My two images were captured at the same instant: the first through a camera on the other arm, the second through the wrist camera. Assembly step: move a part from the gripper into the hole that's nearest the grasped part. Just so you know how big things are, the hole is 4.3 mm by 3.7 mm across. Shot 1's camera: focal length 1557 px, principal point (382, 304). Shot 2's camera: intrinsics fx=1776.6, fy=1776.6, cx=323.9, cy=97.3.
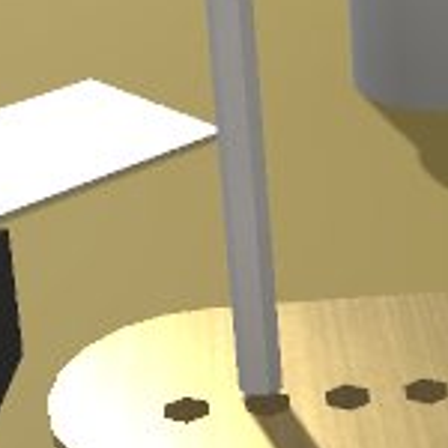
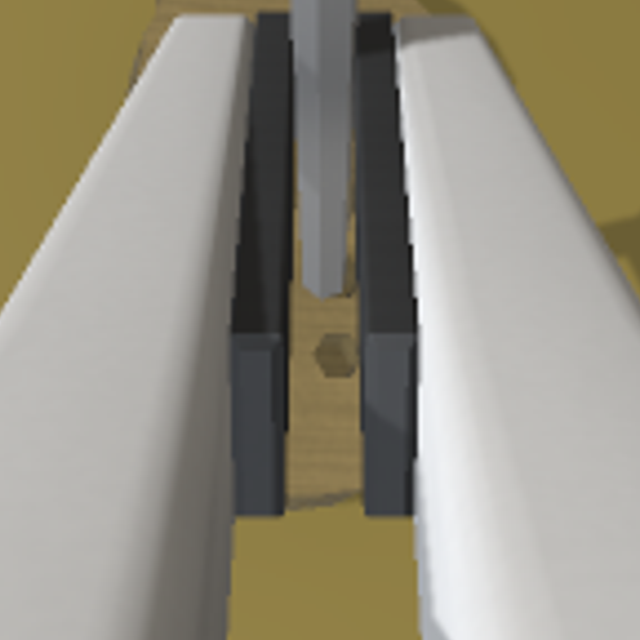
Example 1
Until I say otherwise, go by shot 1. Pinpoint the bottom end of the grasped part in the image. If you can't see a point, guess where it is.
(260, 390)
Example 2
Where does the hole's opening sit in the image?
(267, 403)
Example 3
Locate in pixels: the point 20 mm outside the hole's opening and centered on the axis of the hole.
(255, 186)
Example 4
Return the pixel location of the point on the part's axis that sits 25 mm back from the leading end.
(236, 95)
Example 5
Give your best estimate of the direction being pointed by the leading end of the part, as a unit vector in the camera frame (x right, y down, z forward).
[0.06, 0.96, 0.26]
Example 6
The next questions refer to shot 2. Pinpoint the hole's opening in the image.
(337, 275)
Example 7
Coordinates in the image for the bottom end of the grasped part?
(324, 278)
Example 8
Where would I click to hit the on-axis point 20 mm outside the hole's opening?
(404, 204)
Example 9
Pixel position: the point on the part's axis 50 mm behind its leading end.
(324, 54)
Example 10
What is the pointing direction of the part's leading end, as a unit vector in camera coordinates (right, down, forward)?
[0.00, 0.35, 0.94]
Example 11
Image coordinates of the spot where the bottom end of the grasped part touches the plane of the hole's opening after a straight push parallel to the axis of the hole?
(323, 280)
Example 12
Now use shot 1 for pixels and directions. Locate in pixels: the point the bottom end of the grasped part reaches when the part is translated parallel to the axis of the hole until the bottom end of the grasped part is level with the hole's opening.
(261, 396)
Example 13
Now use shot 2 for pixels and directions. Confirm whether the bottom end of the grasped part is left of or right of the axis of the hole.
Left
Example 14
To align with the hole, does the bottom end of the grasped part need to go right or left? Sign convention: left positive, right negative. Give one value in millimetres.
-1.3
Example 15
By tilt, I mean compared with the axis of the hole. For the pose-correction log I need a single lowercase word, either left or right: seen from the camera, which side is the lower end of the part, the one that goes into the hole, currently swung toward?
right
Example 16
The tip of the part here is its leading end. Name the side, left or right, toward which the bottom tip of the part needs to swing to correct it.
left
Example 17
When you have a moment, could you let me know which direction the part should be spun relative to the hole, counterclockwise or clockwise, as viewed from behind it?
Clockwise
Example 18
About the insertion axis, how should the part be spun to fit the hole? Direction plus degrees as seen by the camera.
CW 20°
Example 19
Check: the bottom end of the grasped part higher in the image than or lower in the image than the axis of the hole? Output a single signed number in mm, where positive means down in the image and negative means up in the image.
0.5
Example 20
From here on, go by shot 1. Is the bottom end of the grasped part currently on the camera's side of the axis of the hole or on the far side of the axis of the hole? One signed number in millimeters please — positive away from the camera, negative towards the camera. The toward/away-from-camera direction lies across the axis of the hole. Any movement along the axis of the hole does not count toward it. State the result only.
1.2
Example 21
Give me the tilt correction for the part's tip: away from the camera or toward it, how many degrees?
Away from the camera, 14°
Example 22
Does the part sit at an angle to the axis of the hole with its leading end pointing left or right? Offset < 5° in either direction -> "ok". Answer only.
ok
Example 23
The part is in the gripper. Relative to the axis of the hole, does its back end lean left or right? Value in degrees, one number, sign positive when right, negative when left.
-1
